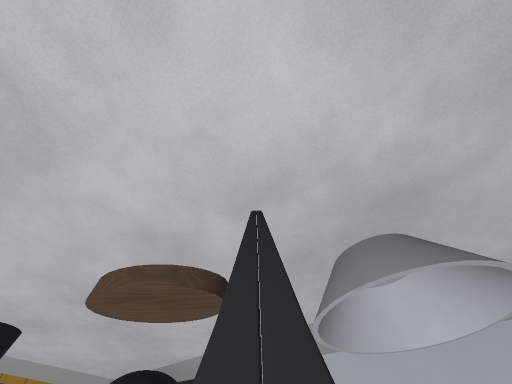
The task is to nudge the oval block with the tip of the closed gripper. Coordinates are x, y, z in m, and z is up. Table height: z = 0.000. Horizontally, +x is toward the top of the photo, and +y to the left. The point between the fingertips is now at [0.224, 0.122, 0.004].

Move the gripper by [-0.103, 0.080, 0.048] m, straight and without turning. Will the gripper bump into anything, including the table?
No.
